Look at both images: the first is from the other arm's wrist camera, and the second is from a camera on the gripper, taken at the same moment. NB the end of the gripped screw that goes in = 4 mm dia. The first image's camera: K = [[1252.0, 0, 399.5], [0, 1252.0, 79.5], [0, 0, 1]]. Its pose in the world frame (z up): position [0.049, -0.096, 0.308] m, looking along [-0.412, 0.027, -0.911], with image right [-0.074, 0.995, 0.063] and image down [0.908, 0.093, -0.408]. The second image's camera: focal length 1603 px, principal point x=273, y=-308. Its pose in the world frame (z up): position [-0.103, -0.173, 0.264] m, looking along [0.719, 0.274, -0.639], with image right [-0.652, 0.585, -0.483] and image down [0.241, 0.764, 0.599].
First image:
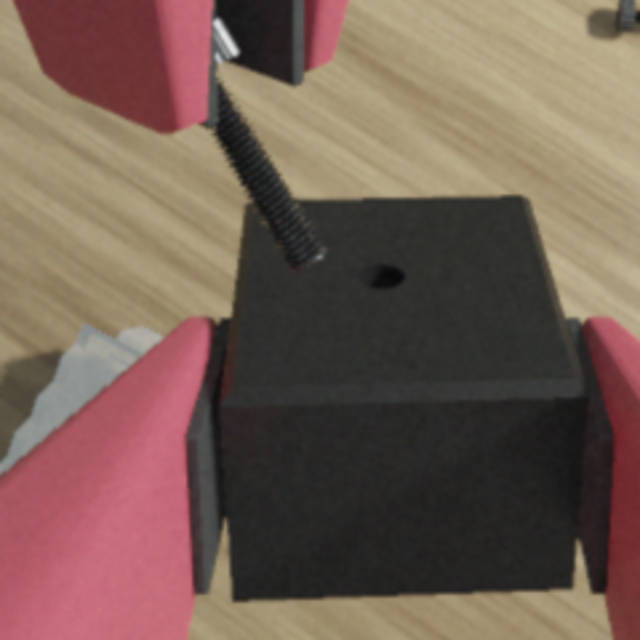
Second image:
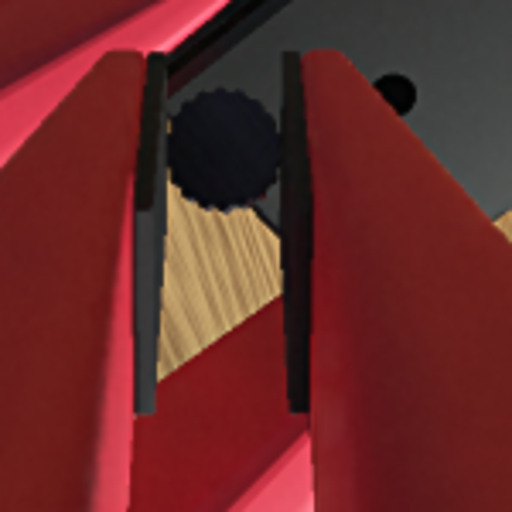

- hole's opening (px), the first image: x=382, y=276
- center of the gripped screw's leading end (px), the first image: x=309, y=261
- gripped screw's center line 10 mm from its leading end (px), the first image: x=253, y=167
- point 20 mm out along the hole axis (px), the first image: x=382, y=102
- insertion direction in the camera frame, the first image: [-0.01, 0.92, 0.40]
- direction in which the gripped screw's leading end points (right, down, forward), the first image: [0.50, 0.86, 0.09]
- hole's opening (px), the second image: x=392, y=95
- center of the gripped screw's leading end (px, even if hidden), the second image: x=247, y=175
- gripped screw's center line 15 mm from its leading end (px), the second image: x=231, y=158
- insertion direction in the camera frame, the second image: [-0.03, -0.21, 0.98]
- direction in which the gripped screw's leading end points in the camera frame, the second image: [0.08, 0.37, 0.93]
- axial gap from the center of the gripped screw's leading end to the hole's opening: 10.1 mm
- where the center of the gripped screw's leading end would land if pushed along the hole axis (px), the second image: x=246, y=123
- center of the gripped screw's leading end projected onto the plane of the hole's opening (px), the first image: x=311, y=352

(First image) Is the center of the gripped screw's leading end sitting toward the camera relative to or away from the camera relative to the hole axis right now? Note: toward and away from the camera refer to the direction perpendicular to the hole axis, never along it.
toward

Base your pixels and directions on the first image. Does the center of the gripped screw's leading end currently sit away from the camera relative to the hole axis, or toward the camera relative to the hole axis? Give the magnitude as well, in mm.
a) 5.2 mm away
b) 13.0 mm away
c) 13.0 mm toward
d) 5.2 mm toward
c

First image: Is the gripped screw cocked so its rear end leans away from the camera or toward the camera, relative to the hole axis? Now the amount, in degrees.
away, 19°

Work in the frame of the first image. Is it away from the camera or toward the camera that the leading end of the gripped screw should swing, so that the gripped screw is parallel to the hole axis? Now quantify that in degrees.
away, 19°

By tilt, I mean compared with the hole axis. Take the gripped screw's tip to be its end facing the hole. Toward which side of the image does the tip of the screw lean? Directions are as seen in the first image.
Right

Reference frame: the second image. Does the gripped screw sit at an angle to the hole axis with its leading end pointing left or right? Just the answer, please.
right
